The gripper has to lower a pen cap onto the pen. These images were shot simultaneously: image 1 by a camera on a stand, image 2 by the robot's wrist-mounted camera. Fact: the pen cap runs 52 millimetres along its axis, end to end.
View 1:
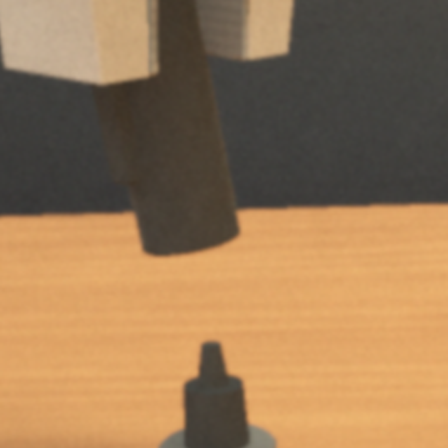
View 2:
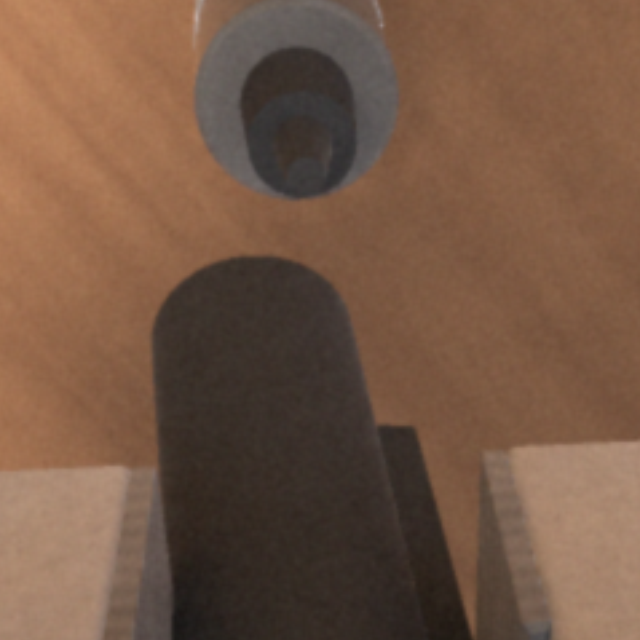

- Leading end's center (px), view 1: [192, 242]
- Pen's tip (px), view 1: [210, 344]
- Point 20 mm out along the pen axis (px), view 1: [201, 199]
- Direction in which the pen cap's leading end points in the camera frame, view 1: [0.17, 0.94, 0.30]
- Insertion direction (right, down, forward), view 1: [0.03, 0.94, 0.33]
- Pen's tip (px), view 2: [306, 175]
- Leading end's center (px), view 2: [252, 340]
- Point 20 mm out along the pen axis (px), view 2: [322, 306]
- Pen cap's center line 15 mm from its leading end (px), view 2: [274, 486]
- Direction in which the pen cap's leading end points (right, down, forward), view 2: [-0.14, -0.72, 0.68]
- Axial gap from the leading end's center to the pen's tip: 12.2 mm
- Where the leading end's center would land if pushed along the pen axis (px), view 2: [249, 260]
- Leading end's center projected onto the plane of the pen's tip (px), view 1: [197, 327]
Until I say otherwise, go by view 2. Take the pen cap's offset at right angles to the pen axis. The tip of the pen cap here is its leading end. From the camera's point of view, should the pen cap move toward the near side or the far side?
Toward the near side.
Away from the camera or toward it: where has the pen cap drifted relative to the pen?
Away from it
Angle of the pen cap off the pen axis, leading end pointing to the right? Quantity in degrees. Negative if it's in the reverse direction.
-3.4
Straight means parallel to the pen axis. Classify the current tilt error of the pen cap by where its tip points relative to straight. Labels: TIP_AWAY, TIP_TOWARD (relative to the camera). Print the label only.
TIP_TOWARD
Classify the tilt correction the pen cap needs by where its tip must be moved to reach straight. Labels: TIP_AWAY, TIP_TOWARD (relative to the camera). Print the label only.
TIP_AWAY
